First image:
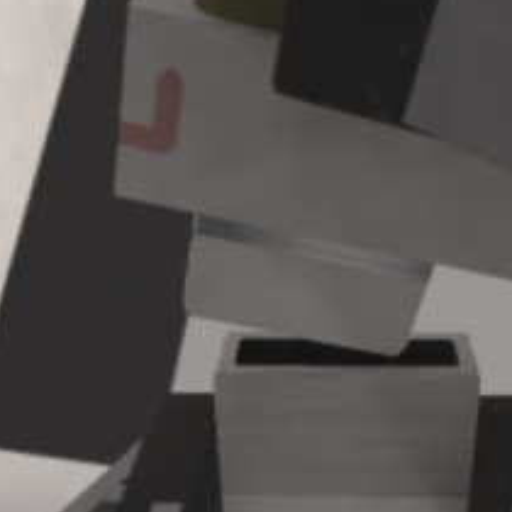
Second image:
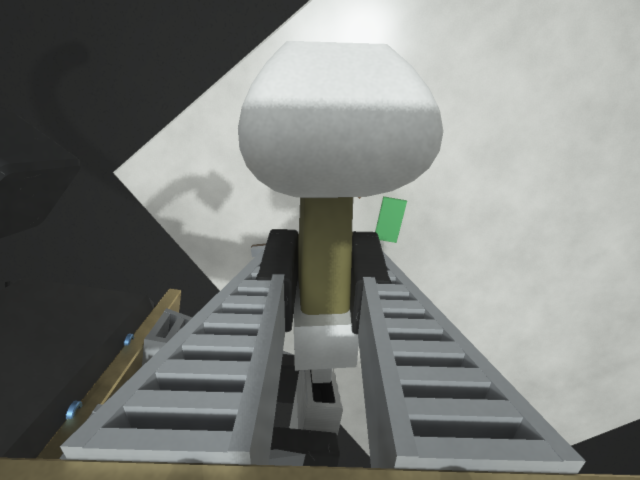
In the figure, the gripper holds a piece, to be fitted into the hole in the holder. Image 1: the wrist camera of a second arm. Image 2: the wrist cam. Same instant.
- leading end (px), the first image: [295, 320]
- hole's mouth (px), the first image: [346, 352]
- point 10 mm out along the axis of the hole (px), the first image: [348, 267]
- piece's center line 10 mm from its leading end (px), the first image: [315, 240]
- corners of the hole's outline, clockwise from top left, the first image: [239, 337], [453, 339], [461, 367], [233, 365]
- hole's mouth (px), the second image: [320, 376]
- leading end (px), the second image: [318, 355]
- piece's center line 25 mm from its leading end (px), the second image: [320, 297]
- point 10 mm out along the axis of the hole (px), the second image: [325, 350]
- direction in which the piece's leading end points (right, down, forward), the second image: [-0.03, 0.87, 0.48]
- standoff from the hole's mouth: 4.2 mm
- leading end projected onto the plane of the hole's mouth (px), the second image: [316, 365]
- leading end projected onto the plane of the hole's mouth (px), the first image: [295, 355]
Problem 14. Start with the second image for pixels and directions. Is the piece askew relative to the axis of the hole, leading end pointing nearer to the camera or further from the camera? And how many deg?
14.7 degrees further
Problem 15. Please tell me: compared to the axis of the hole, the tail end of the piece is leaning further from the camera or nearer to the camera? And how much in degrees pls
14.7 degrees nearer
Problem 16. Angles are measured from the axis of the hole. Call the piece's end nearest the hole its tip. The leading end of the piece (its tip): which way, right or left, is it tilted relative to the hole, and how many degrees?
Right, 6.0°
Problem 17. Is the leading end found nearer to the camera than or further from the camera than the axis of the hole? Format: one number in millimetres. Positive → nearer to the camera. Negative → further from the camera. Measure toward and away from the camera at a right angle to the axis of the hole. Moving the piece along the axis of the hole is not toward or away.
-5.4
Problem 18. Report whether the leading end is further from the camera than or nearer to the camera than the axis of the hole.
further
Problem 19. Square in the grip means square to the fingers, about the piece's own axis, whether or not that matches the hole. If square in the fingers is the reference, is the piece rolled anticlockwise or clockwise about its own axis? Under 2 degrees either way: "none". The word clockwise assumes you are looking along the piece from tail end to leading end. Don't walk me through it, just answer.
anticlockwise
